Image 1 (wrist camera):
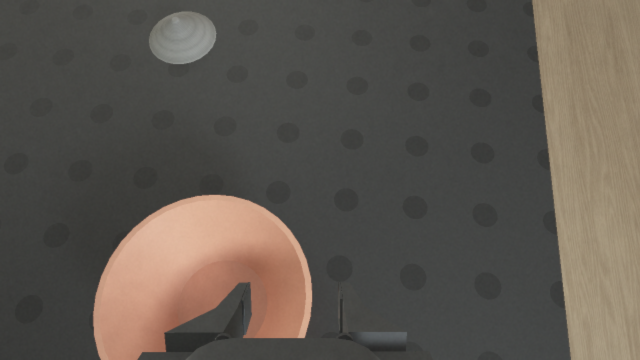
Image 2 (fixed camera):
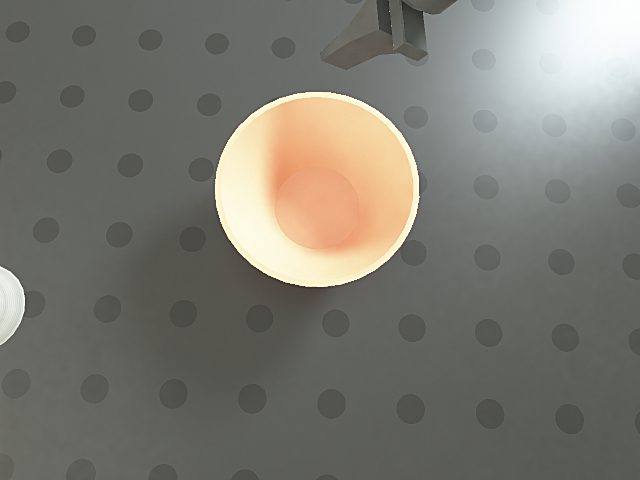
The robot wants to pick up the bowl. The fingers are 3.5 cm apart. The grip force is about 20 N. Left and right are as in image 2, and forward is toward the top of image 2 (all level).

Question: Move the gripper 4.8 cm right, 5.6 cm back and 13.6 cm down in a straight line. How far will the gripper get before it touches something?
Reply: About 7.4 cm
